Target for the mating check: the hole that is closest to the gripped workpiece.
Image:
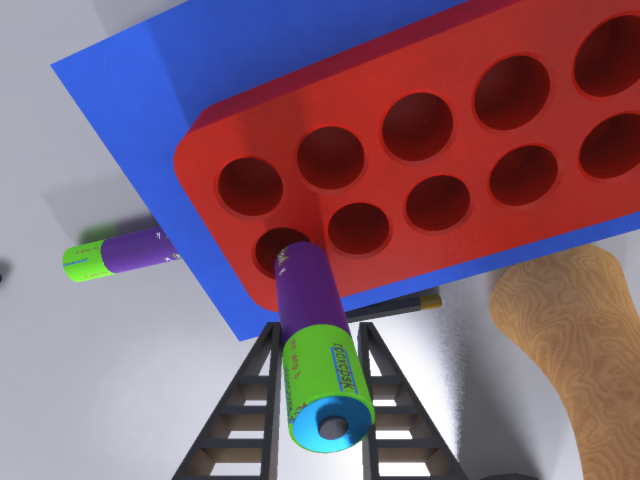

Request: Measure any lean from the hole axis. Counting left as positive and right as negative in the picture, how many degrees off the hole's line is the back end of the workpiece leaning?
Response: -7.1°

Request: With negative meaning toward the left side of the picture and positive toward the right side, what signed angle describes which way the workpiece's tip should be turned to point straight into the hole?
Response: +7.1°

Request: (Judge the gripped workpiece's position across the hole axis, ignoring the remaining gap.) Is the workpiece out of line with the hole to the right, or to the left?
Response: right

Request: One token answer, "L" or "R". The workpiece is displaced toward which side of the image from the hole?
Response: R

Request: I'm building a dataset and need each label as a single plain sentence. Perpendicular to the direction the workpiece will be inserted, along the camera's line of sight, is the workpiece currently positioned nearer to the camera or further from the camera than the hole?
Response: It is positioned further from the camera.

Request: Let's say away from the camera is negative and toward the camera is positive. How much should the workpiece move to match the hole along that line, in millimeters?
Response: +2.4 mm

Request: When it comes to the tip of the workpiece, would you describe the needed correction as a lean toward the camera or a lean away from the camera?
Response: Toward
